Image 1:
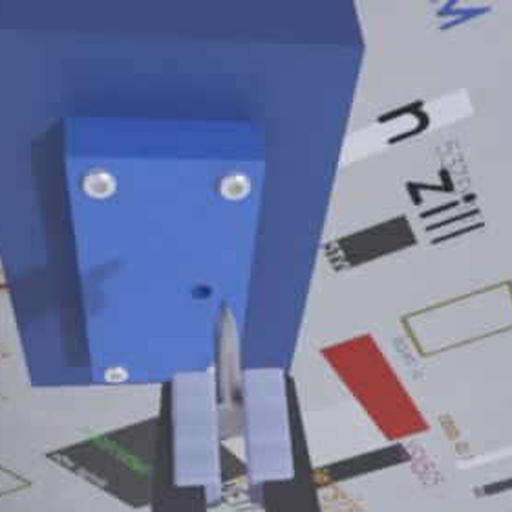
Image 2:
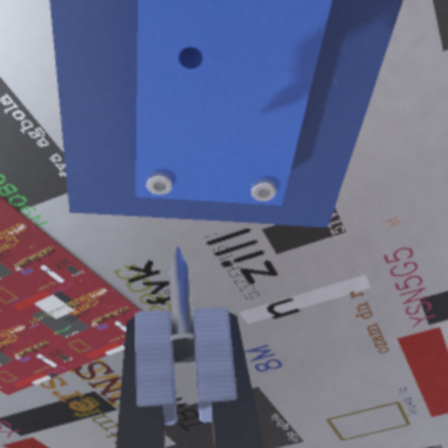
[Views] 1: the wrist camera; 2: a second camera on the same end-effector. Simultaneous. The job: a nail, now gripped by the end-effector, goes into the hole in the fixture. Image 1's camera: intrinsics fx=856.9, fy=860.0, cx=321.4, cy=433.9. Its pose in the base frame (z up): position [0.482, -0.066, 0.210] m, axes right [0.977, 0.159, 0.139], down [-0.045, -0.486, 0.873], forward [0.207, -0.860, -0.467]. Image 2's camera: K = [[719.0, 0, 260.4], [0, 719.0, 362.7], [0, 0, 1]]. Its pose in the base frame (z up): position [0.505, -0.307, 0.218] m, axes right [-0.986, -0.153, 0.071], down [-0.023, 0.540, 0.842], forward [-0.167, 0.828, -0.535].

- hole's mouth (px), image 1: x=201, y=292
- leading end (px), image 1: x=223, y=300
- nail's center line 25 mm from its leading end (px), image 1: x=230, y=417
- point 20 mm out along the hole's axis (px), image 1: x=207, y=367
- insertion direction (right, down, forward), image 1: [-0.14, -0.87, 0.47]
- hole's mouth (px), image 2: x=190, y=58
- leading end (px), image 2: x=177, y=247
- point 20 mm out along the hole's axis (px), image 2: x=192, y=124
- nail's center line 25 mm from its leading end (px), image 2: x=183, y=346
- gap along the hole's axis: 24 mm
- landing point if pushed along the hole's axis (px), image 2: x=176, y=167
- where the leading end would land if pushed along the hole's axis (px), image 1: x=212, y=198
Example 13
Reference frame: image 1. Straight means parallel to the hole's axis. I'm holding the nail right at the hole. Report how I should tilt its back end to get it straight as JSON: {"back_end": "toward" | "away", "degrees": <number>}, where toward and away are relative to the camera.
{"back_end": "away", "degrees": 2}
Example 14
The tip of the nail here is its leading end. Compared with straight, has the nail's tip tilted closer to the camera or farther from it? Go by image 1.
Farther from the camera.
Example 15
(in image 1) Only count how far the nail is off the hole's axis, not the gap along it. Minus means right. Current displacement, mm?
-4 mm
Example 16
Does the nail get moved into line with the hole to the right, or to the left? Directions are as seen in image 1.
left
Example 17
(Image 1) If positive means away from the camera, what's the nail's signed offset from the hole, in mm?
-28 mm
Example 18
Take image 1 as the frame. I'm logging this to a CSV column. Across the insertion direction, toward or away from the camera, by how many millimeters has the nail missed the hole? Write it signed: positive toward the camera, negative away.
28
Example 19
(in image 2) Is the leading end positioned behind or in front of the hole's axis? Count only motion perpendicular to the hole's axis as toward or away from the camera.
behind
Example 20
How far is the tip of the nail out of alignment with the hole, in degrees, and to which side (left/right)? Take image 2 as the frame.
2 degrees, left
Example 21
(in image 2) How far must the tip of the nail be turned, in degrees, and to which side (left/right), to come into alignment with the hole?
2 degrees, right
